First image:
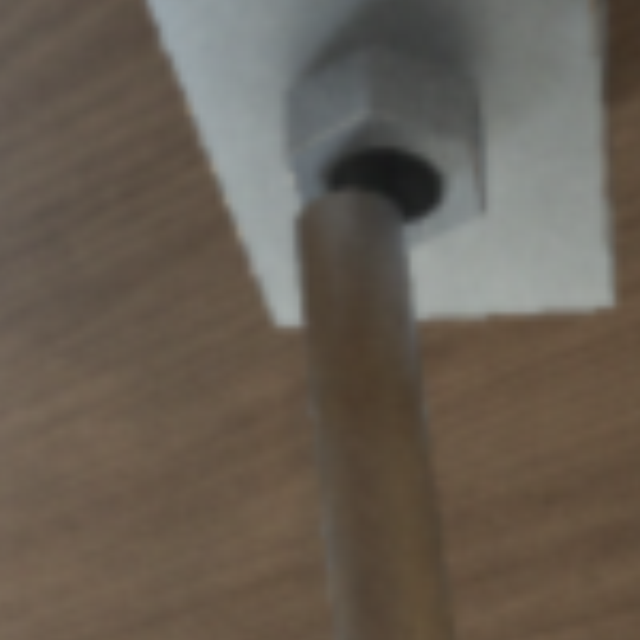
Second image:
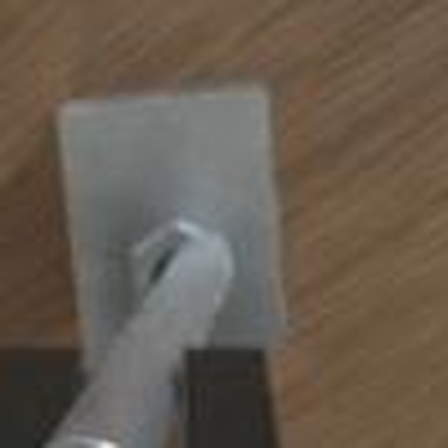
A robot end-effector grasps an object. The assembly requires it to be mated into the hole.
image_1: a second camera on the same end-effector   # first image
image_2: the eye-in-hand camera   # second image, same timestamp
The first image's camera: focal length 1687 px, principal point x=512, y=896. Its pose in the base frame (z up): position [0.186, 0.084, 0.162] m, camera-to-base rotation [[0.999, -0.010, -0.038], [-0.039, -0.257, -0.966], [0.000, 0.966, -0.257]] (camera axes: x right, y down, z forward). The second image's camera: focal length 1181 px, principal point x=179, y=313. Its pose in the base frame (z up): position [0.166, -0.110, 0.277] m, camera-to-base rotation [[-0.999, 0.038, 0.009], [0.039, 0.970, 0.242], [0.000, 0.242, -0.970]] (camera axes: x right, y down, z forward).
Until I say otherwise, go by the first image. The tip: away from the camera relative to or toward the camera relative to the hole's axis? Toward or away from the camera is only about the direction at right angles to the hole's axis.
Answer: away
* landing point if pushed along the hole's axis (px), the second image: x=203, y=262
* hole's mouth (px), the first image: x=387, y=187
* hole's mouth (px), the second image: x=182, y=278
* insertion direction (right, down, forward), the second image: [0.00, -0.24, 0.97]
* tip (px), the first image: x=348, y=226
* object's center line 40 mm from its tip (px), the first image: x=389, y=585
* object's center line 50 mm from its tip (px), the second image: x=170, y=328
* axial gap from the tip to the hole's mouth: 2.2 mm
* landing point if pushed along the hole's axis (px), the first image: x=349, y=208
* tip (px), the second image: x=203, y=264
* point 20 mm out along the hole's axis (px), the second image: x=182, y=301
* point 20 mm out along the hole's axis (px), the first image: x=383, y=363
